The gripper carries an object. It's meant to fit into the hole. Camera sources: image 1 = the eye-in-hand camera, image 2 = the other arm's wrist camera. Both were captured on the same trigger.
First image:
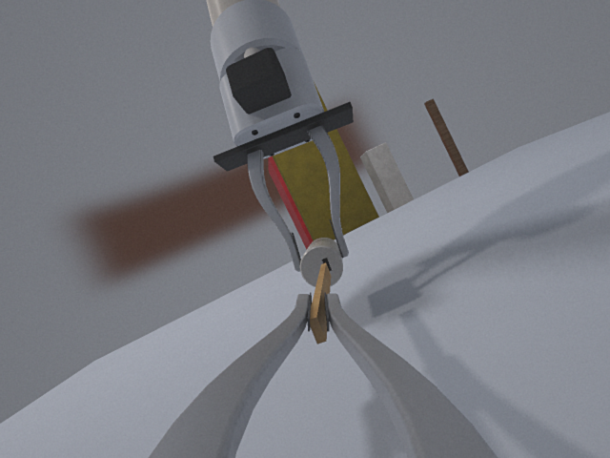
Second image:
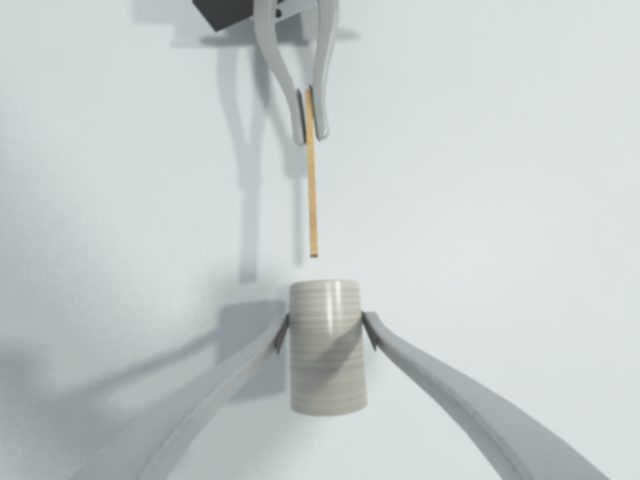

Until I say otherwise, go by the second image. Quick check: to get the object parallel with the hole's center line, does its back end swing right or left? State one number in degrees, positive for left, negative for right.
0
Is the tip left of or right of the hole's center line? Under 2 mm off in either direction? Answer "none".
none
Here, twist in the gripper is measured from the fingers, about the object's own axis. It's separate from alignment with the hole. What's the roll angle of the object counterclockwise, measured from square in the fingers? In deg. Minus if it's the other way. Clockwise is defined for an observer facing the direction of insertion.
21
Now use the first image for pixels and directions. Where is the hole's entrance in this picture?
[326, 265]
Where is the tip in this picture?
[326, 270]
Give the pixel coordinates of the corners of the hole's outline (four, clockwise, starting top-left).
[321, 259], [326, 257], [332, 270], [326, 272]
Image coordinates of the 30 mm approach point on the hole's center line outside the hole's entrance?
[324, 277]
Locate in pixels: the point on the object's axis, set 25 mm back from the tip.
[324, 281]
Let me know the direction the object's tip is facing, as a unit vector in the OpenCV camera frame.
[0.10, -0.08, 0.99]
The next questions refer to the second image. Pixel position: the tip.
[314, 256]
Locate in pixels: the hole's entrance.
[314, 283]
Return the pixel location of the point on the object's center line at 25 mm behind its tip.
[312, 201]
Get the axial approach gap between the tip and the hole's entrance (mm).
11.6
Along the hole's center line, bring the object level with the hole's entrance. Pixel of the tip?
[314, 283]
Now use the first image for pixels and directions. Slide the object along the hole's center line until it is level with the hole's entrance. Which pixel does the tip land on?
[326, 265]
